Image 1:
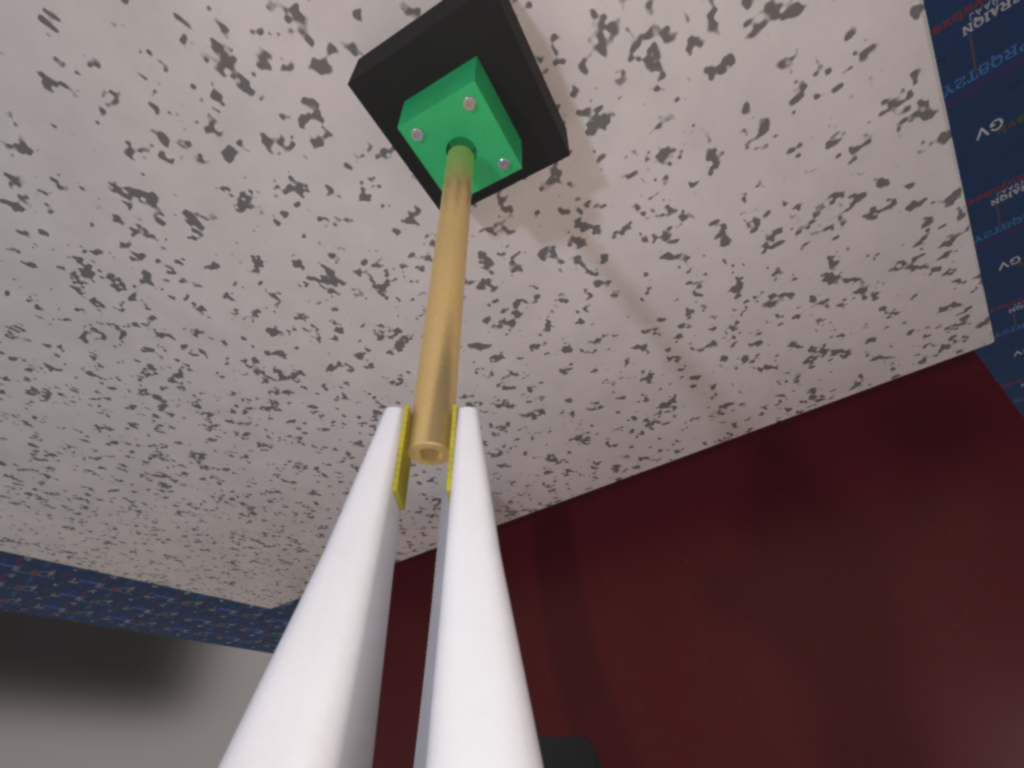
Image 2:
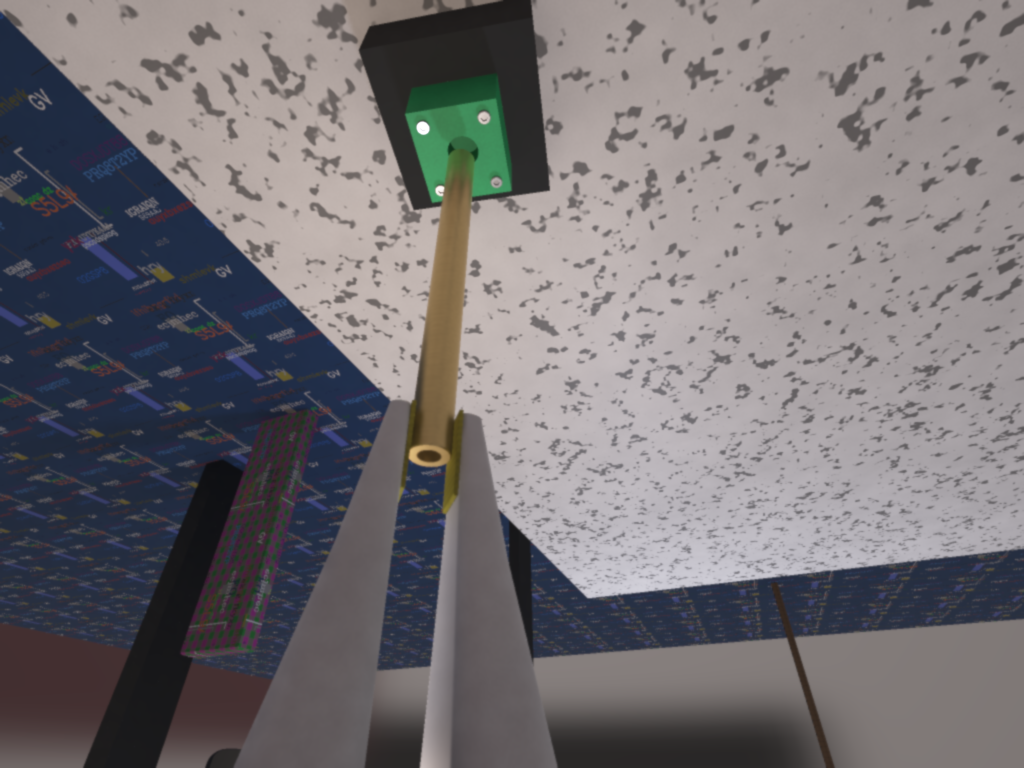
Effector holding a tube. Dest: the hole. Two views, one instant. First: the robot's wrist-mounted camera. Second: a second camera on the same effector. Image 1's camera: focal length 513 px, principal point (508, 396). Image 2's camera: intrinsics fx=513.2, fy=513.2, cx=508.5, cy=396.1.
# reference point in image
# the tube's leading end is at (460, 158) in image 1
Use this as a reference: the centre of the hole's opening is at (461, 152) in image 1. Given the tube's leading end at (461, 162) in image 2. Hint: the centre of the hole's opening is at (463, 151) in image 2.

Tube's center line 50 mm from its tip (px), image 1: (452, 236)
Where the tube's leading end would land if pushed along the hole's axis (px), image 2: (462, 153)
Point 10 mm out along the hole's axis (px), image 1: (459, 165)

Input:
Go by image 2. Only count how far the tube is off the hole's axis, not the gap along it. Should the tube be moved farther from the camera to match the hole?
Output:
No

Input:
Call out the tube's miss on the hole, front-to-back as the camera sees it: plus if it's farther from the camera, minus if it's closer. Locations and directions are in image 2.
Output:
+0.8 mm

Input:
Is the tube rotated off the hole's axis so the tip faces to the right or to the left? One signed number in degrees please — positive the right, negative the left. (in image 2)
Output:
0
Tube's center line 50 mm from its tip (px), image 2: (452, 239)
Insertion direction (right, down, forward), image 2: [0.00, -0.80, 0.60]
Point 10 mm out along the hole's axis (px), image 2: (461, 164)
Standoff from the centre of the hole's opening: 6.5 mm
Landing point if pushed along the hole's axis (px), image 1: (461, 150)
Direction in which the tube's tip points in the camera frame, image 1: [0.00, -0.80, 0.60]

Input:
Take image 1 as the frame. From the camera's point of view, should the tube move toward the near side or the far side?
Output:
Toward the far side.

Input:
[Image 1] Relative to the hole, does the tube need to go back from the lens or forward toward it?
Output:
Back from the lens, 0.8 mm.
